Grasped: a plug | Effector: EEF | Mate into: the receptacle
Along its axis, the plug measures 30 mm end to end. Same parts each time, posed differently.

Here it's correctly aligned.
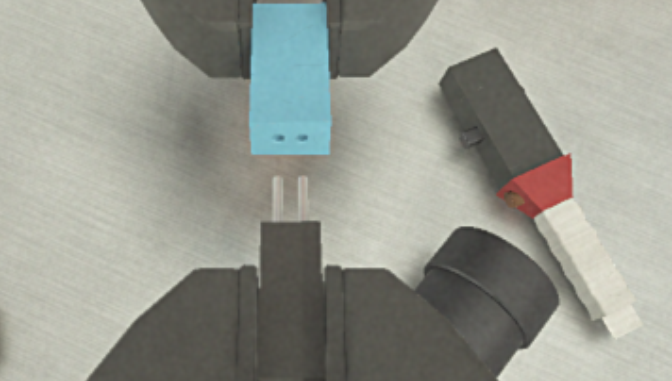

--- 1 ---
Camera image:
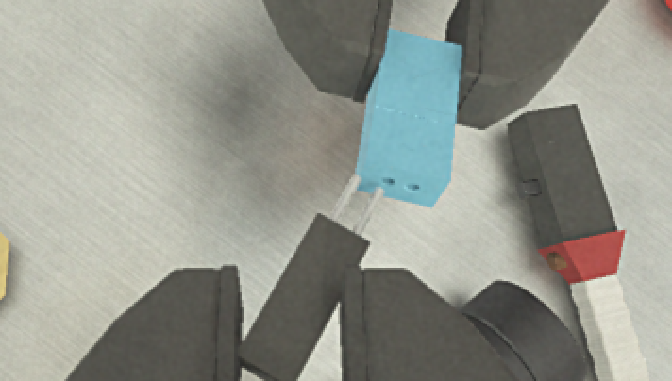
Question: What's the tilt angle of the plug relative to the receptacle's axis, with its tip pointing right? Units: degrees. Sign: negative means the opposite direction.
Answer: 19
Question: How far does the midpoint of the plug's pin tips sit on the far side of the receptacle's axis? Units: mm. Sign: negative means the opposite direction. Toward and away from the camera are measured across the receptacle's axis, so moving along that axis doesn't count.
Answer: -0.7
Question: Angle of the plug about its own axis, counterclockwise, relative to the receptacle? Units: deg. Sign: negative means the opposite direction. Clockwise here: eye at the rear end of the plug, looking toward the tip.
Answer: -1
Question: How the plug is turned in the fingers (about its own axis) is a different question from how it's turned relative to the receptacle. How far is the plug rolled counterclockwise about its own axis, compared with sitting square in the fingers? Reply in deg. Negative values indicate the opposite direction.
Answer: -8
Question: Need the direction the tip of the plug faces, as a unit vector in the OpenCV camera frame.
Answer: [0.49, -0.77, 0.41]

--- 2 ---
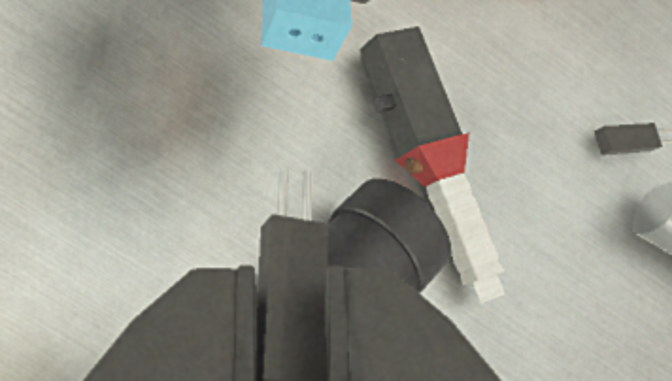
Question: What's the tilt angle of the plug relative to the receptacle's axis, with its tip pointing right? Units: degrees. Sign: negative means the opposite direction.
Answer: 2
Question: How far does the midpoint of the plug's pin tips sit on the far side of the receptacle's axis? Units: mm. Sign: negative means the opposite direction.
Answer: 4.6
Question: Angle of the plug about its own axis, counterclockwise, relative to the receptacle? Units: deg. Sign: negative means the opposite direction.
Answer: -2
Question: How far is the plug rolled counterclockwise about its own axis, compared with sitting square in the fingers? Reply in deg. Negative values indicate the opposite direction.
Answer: -20
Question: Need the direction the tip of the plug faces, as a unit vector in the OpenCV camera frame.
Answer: [0.04, -0.87, 0.50]

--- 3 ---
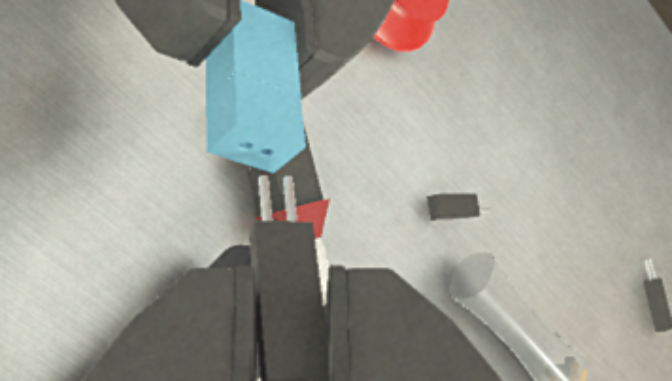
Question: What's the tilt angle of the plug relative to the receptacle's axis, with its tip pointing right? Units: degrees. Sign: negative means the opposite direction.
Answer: -2
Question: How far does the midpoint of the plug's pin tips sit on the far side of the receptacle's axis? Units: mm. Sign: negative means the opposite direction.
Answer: 0.9
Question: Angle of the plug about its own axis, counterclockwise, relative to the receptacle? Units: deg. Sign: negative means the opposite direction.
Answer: 25
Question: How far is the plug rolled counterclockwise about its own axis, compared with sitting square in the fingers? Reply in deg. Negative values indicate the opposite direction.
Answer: -11
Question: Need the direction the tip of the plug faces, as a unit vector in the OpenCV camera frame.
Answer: [-0.08, -0.81, 0.58]

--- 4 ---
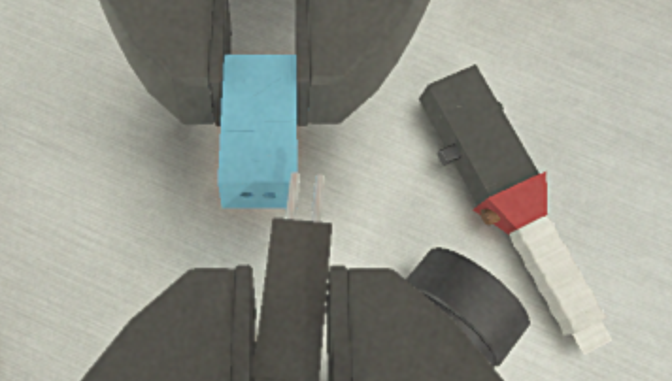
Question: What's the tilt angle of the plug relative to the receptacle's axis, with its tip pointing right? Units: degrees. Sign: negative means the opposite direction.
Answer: 6
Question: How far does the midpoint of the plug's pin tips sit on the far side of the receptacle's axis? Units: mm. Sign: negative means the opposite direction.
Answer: -8.6
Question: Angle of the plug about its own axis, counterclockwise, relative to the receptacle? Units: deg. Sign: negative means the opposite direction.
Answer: 0
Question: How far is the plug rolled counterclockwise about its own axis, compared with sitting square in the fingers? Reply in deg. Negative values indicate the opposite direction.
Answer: 0
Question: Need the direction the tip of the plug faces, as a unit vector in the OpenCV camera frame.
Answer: [0.12, -0.83, 0.55]

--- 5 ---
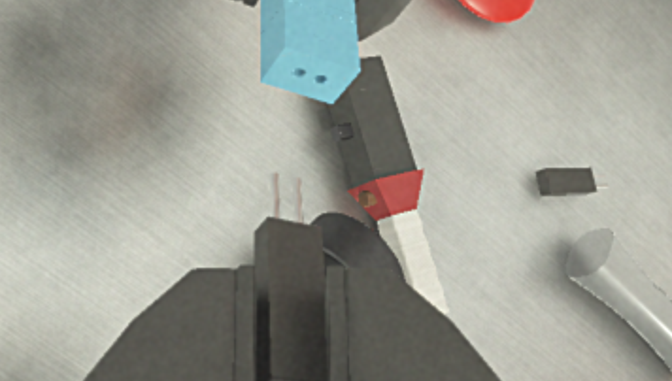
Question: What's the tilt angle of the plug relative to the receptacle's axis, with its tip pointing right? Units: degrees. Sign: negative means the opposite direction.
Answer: -1
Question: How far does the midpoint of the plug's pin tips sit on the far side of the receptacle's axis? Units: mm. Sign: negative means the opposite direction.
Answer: 8.5
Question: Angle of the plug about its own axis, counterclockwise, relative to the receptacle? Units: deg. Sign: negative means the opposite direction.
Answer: 1
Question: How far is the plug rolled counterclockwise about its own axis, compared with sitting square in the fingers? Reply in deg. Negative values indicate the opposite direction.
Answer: -25
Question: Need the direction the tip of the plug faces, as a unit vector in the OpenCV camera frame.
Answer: [-0.03, -0.82, 0.58]
